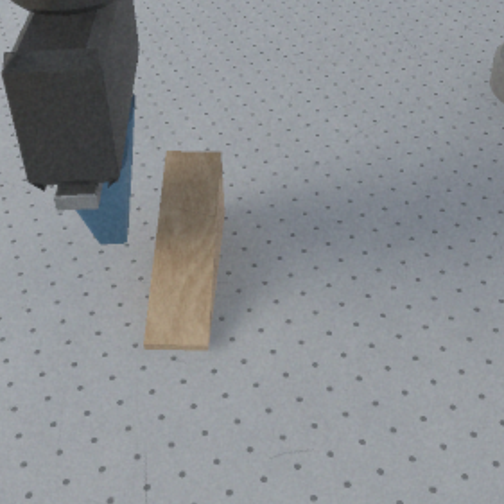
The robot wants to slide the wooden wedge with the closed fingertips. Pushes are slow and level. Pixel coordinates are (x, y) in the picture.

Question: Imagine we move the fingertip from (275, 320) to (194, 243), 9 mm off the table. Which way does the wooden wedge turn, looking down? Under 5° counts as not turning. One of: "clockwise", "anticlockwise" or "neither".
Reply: clockwise
